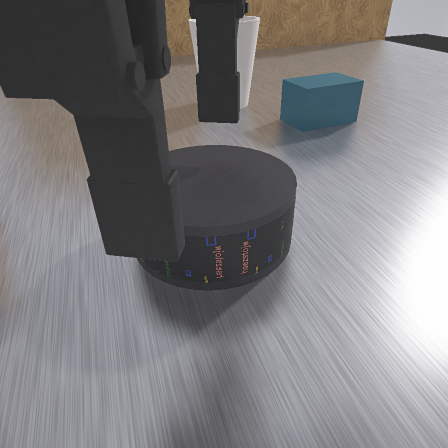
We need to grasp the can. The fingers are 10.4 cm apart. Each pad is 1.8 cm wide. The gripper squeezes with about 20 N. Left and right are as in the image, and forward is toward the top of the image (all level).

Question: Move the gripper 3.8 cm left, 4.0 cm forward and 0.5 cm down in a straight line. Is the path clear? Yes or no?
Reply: Yes
